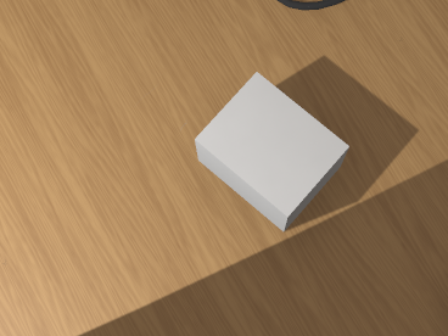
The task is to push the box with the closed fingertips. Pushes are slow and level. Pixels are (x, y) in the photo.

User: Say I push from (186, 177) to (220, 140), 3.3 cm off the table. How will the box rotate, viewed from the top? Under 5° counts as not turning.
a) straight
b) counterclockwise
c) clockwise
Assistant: c
